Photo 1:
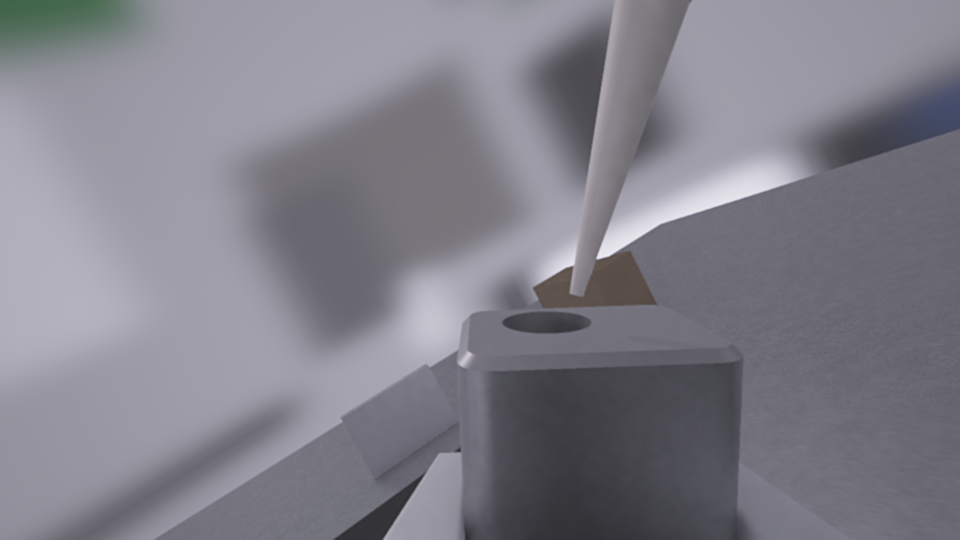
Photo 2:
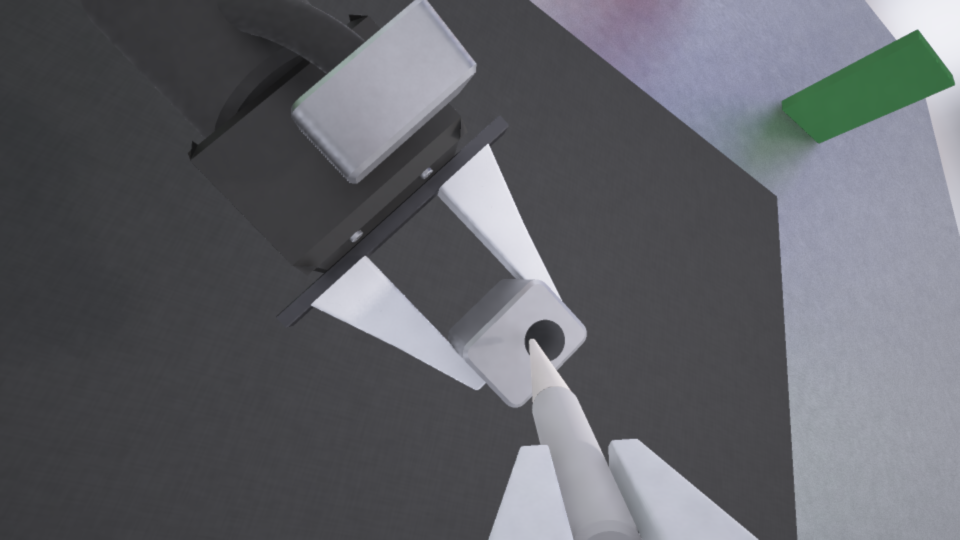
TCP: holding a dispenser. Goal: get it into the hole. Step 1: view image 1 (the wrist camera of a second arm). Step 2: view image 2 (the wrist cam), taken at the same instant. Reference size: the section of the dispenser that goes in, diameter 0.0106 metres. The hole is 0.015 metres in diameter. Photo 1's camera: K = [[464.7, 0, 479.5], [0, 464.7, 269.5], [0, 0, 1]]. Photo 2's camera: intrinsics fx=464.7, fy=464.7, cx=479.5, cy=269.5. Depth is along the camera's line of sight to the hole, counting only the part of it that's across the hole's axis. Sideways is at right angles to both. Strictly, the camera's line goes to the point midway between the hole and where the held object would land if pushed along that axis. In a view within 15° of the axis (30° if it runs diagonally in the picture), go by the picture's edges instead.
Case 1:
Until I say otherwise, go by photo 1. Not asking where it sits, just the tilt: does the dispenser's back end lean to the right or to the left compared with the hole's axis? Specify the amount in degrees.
14.7° right

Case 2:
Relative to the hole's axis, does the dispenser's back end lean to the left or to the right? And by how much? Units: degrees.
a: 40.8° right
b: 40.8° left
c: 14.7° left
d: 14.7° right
d

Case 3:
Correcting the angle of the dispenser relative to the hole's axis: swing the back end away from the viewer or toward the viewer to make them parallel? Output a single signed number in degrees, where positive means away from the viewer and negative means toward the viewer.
-4.8

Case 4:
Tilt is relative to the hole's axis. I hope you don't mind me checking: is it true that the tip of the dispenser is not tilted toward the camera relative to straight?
No

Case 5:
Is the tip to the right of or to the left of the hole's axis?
right

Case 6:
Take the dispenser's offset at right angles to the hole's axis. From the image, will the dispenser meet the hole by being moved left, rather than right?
Yes

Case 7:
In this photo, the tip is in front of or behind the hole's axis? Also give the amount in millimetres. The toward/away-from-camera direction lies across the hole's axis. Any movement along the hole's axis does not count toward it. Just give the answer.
4.0 mm in front

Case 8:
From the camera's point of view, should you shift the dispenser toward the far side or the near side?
The far side
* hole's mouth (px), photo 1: [546, 321]
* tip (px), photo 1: [576, 294]
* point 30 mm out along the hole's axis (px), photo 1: [543, 138]
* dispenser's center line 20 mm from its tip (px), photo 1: [608, 168]
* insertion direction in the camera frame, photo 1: [0.04, 0.99, 0.14]
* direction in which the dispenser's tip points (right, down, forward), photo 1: [-0.23, 0.97, 0.10]
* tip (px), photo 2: [532, 341]
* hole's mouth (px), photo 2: [544, 340]
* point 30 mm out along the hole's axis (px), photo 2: [578, 355]
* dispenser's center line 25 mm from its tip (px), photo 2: [542, 372]
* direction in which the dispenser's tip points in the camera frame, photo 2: [-0.01, -0.19, 0.98]
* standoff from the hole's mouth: 5.4 mm
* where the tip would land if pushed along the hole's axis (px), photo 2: [527, 339]
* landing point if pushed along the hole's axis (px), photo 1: [576, 327]
